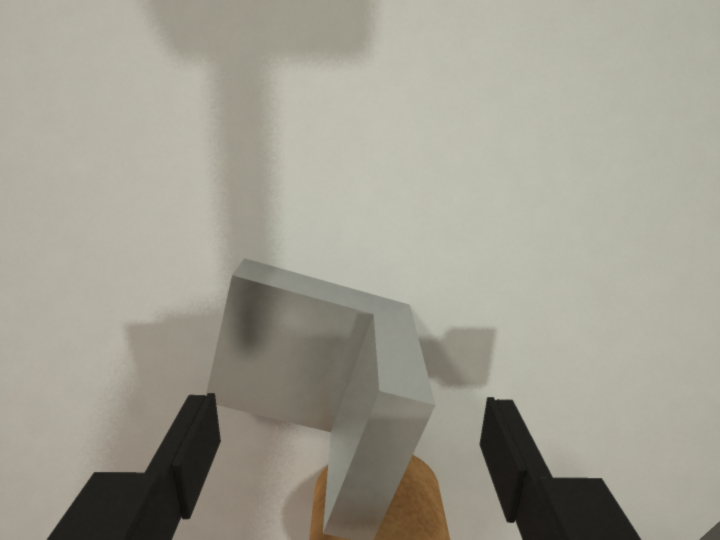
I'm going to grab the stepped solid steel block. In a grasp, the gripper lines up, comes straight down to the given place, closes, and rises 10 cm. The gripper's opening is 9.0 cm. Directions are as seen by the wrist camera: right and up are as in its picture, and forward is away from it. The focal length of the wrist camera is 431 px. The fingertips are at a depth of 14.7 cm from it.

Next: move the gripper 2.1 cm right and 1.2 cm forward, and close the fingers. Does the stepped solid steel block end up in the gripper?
Yes
